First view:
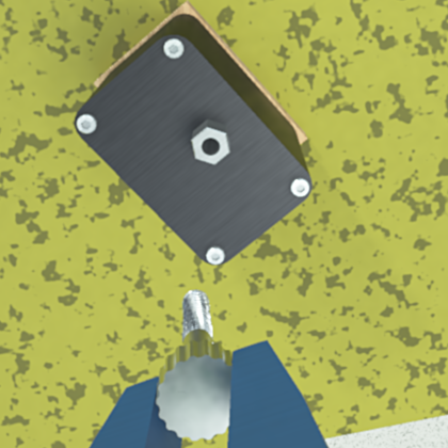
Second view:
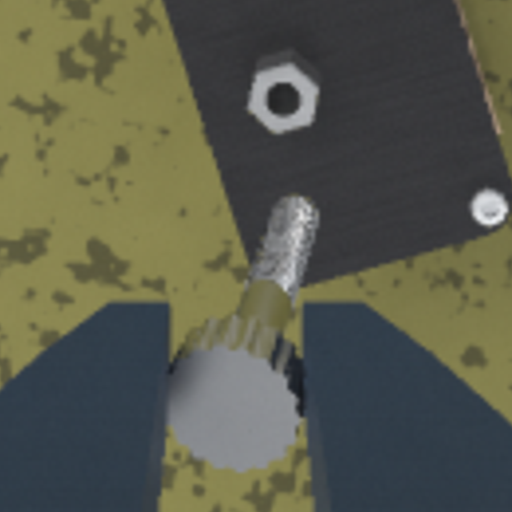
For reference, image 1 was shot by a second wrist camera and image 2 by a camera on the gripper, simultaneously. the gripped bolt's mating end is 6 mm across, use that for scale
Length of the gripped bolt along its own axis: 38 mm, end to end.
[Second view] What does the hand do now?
Tilt the gripped bolt's rear end 7.3 deg right and 9.0 deg closer to the camera, pivoting on its tip. Shift the gripped bolt 3.9 mm left and 8.9 mm farther from the camera. Then slide it straight in.
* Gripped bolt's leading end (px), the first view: (195, 302)
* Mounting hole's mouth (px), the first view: (210, 146)
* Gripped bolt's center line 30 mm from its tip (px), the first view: (199, 371)
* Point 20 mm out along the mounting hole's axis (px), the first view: (208, 169)
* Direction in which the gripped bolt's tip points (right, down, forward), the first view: [-0.12, -0.04, 0.99]
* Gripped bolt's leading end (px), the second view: (296, 215)
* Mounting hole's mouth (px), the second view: (283, 99)
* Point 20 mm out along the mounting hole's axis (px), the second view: (278, 136)
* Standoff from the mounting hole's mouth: 74.8 mm
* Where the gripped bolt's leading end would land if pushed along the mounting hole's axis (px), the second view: (310, 53)
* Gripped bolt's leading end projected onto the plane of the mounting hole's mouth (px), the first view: (207, 173)
